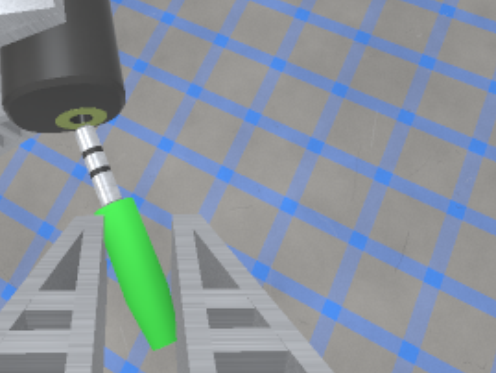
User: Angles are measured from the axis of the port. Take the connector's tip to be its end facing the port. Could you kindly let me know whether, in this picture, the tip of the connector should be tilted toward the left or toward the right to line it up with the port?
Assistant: The tip should be tilted toward the right.
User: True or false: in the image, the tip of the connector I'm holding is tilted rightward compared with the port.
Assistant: False
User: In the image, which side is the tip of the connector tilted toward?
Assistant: Left
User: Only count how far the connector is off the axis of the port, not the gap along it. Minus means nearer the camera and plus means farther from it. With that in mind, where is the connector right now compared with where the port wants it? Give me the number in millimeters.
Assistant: -2 mm
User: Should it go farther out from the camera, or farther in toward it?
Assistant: Farther out from the camera, 2 mm.
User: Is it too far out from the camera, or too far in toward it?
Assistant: Too far in toward the camera, 2 mm.
